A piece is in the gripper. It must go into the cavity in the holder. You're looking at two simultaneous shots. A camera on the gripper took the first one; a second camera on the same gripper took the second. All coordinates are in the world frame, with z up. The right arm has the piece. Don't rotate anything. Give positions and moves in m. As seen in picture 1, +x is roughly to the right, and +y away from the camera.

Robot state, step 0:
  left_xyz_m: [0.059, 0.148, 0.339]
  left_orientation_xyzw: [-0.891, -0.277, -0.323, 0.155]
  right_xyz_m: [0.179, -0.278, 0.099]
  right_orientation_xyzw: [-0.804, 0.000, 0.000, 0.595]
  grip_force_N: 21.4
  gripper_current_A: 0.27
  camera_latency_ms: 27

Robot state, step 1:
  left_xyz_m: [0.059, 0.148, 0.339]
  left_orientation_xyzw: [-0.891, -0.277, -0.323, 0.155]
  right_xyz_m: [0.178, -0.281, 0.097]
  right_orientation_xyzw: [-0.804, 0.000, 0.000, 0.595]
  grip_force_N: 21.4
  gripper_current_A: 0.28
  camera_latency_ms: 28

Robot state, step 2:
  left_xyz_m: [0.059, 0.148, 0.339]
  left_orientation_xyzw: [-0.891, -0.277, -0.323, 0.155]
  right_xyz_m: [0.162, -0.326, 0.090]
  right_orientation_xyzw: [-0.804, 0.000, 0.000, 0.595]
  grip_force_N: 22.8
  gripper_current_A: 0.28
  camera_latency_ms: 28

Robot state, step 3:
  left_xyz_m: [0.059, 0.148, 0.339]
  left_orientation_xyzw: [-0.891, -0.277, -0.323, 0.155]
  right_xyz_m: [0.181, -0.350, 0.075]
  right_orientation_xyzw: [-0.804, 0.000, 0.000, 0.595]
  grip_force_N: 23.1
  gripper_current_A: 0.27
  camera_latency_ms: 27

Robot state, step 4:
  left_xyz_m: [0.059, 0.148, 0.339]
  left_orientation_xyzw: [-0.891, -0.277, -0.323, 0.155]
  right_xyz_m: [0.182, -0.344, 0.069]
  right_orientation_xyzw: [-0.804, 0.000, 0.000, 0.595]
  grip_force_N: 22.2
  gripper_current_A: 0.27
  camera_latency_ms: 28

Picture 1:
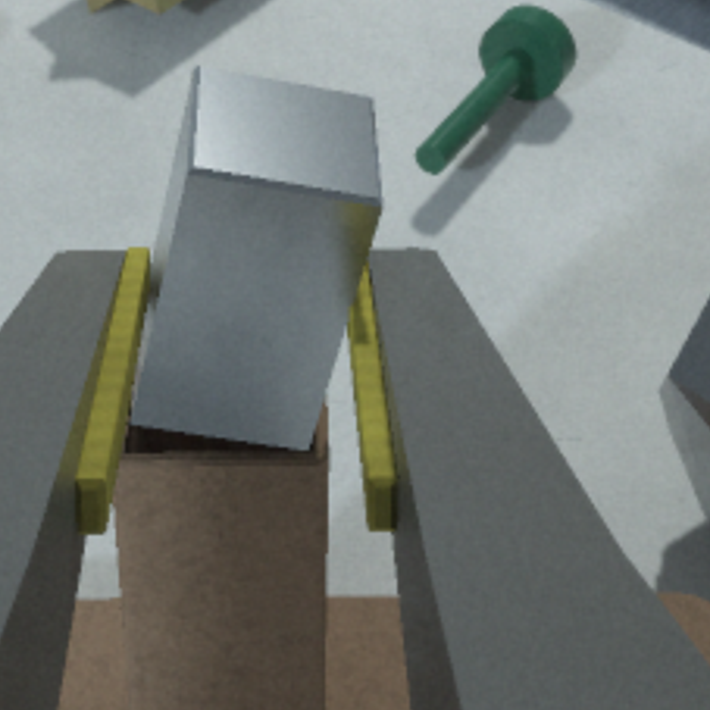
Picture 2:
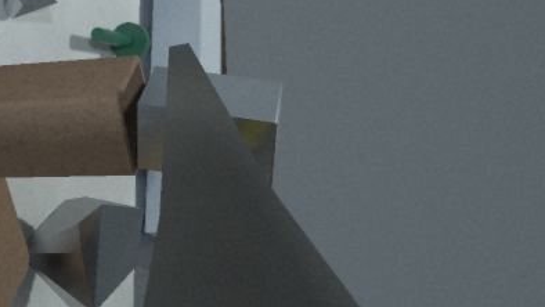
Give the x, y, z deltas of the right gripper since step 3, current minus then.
[0.001, 0.006, -0.006]
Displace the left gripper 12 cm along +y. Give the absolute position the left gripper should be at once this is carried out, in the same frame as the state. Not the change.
[0.059, 0.268, 0.339]
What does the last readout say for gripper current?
0.27 A
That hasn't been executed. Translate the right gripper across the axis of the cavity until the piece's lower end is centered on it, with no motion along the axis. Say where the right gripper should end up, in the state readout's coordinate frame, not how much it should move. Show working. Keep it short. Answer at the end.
Now at [0.182, -0.344, 0.069]
Move by [0.000, 0.001, 0.000]
x: 0.182 + 0.000 = 0.182
y: -0.344 + 0.001 = -0.343
z: 0.069 + 0.000 = 0.069
Answer: [0.182, -0.343, 0.069]
